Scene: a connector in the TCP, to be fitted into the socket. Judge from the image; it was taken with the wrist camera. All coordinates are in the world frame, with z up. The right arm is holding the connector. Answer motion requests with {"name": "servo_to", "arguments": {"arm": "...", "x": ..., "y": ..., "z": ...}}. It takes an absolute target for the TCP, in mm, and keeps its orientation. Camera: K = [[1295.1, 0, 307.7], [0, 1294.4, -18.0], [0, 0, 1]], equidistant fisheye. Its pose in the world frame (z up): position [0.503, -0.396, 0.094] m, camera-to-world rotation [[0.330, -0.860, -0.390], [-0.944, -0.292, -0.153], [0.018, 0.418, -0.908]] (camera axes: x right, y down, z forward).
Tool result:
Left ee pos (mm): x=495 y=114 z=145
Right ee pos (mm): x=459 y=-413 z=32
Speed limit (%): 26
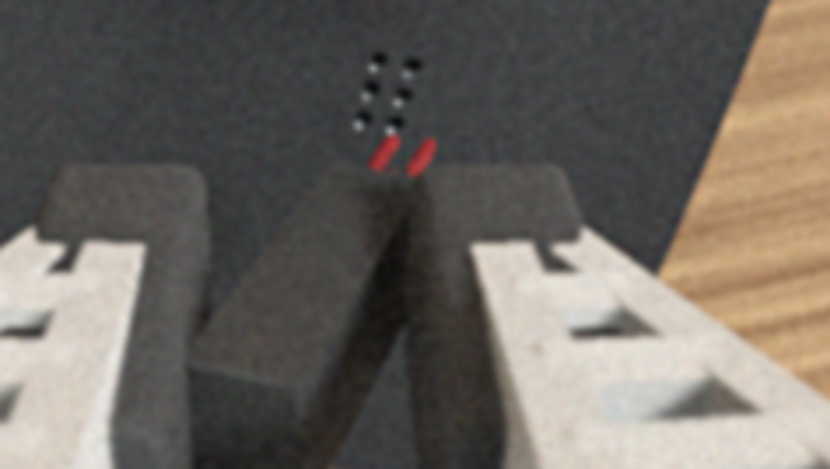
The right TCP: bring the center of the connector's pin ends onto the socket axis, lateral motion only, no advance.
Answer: {"name": "servo_to", "arguments": {"arm": "right", "x": 459, "y": -412, "z": 32}}
